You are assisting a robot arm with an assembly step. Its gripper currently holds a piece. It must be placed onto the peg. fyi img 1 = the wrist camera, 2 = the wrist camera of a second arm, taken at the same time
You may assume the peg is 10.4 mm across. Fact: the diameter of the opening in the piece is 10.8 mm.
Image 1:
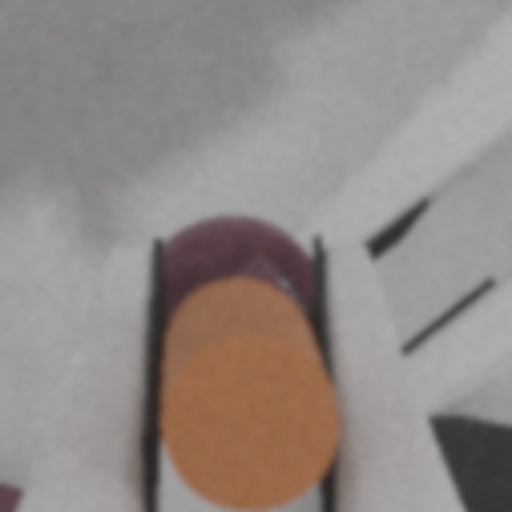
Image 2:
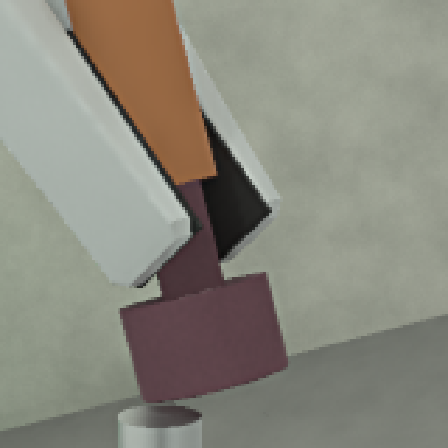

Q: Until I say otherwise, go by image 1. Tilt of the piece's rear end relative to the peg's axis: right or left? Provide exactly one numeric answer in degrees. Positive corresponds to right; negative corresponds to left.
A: 2

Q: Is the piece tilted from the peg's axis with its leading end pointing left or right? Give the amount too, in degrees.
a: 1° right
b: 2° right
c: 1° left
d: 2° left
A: d

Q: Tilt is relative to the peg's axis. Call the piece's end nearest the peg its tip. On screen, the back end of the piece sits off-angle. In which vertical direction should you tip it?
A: Up

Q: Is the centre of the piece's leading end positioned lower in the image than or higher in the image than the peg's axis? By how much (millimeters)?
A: higher, 2.5 mm

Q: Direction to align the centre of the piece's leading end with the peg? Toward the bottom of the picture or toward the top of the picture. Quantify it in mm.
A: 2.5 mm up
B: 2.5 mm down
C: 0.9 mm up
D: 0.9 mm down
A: B

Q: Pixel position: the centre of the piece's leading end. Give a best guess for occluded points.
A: (231, 311)

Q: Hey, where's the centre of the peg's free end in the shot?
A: (316, 339)

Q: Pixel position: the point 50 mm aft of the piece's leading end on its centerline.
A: (247, 404)

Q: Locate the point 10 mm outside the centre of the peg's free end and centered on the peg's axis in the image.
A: (319, 326)

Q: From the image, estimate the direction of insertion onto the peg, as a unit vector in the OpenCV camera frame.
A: [-0.01, 0.26, 0.96]

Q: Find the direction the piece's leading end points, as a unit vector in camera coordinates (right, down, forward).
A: [-0.04, -0.02, 1.00]

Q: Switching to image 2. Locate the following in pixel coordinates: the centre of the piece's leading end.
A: (216, 383)

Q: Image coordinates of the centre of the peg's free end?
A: (159, 416)

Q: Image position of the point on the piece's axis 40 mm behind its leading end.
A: (137, 74)

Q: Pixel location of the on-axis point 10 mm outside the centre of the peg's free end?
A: (158, 337)

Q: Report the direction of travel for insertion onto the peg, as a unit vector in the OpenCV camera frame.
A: [0.01, 0.97, 0.23]

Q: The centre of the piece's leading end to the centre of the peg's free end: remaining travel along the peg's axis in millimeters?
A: 2.7 mm

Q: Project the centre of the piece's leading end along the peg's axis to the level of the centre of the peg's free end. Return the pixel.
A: (216, 404)

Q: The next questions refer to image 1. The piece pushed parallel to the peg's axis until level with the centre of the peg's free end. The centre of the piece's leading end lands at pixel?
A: (231, 315)
